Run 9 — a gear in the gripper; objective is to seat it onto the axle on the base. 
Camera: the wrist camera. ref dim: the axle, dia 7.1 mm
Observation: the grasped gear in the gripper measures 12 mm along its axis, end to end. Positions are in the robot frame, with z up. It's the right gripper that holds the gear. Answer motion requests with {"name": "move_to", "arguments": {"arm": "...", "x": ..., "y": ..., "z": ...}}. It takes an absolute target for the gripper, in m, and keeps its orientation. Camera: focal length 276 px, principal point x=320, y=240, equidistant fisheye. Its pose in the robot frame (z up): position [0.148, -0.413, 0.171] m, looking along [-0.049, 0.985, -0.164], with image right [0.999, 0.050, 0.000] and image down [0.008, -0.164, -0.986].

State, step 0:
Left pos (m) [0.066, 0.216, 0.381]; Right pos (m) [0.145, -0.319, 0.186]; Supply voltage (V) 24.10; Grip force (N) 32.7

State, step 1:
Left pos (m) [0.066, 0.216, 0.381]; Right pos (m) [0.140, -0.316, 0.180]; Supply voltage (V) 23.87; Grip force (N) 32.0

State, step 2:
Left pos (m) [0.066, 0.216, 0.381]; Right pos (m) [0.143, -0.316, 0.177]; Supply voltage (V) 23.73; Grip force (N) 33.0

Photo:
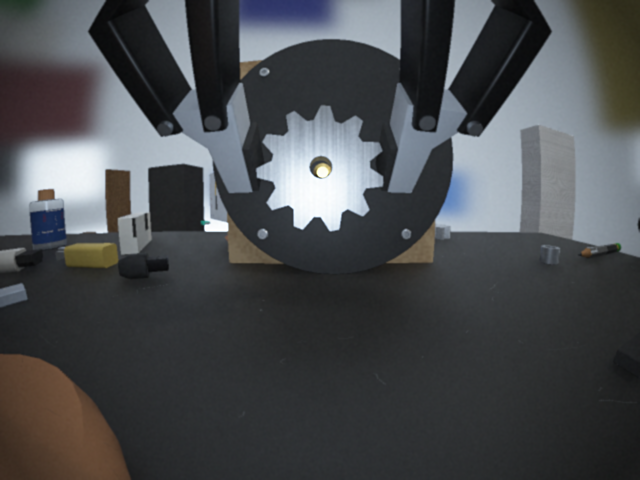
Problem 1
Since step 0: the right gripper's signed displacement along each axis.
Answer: [-0.002, 0.003, -0.009]
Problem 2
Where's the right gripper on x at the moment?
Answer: 0.143
